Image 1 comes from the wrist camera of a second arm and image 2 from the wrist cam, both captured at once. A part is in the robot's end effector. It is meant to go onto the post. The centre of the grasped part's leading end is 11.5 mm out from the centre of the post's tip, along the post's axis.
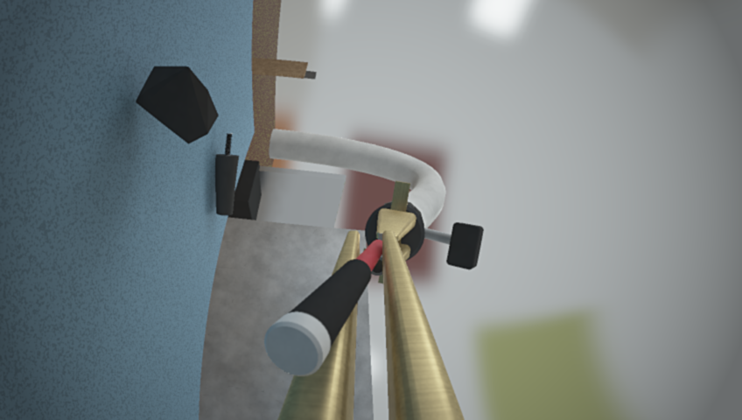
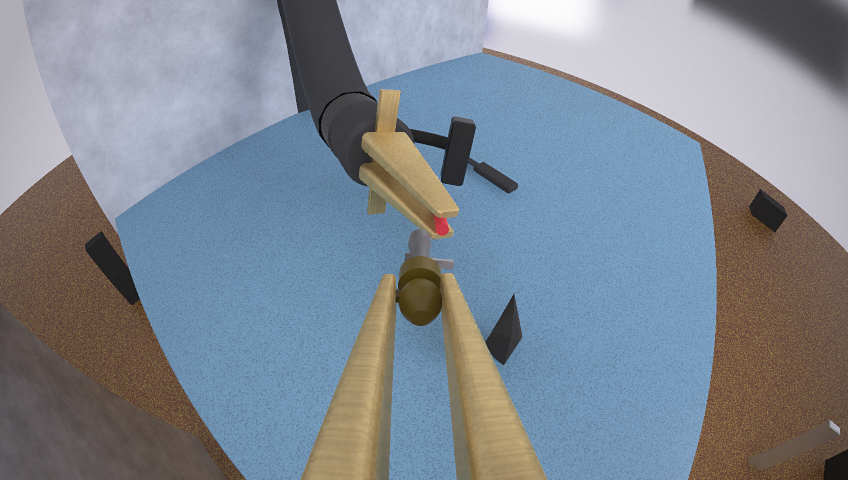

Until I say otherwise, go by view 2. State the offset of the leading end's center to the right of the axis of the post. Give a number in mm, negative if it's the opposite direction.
-13.0
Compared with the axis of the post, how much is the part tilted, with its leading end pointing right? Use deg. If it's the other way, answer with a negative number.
1
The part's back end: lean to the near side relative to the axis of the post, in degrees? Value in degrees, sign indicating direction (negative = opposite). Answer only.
-3
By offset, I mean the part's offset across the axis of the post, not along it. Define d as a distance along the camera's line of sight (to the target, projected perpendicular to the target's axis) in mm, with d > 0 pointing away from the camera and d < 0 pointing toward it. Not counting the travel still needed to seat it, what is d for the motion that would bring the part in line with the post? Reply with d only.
1.6
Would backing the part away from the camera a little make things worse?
No
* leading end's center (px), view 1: (377, 266)
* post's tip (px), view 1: (378, 246)
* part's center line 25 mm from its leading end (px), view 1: (380, 257)
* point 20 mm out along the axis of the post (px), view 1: (382, 241)
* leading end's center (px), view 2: (419, 238)
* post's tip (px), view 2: (442, 229)
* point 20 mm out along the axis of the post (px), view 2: (445, 245)
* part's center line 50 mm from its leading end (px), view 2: (420, 296)
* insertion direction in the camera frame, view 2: [-0.03, -0.43, 0.90]
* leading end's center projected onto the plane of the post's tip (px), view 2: (419, 229)
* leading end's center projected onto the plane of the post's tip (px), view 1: (374, 271)
